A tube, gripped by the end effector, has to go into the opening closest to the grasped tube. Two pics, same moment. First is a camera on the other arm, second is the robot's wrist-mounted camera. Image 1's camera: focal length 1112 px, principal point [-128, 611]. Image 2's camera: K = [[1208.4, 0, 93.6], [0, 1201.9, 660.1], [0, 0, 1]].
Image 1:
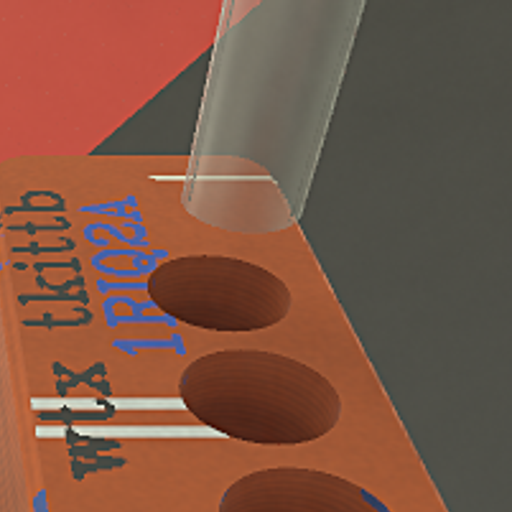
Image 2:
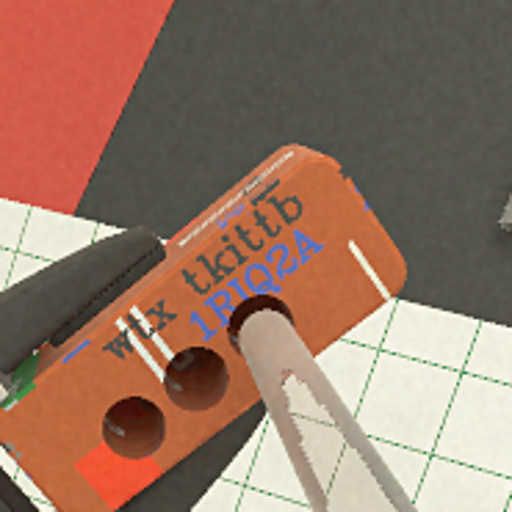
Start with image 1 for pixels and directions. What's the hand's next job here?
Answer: It's lined up and straight, so slide it straight in.
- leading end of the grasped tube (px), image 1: [241, 203]
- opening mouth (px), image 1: [218, 291]
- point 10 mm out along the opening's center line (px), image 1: [249, 172]
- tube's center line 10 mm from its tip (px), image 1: [276, 66]
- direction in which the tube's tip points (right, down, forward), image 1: [0.00, 0.68, 0.73]
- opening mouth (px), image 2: [261, 328]
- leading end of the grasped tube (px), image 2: [265, 337]
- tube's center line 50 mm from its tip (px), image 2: [308, 413]
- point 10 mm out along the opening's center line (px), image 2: [267, 340]
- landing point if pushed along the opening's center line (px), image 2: [261, 328]
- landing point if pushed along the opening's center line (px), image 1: [218, 291]
